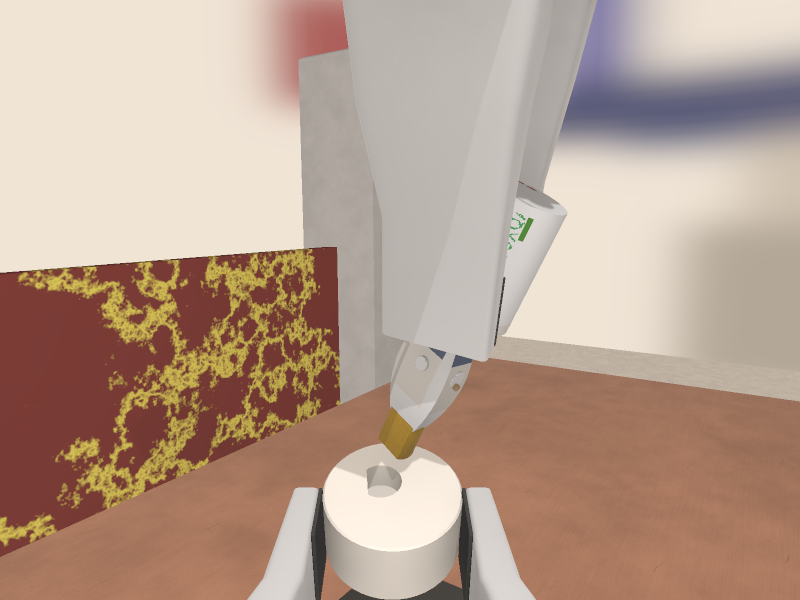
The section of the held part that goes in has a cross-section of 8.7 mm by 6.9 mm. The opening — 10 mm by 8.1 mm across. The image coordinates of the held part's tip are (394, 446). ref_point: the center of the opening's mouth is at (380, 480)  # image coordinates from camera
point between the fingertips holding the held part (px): (459, 309)
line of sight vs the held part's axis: 51 degrees
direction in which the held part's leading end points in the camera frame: [-0.34, 0.84, 0.43]
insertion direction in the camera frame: [-0.01, 0.88, 0.47]
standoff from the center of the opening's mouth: 7.8 mm
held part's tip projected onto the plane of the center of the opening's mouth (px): (394, 470)
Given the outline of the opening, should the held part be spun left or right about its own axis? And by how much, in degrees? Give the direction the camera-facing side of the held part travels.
36 degrees left
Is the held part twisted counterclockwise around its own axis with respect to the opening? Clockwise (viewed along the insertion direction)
yes
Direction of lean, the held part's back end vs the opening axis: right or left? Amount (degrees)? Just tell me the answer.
19 degrees right
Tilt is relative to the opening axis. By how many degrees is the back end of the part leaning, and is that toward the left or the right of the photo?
19°, toward the right.
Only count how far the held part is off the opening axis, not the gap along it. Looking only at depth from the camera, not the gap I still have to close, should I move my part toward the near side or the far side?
Toward the near side.
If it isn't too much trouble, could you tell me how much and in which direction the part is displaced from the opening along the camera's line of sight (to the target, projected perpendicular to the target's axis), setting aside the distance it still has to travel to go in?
3.2 mm away from the camera
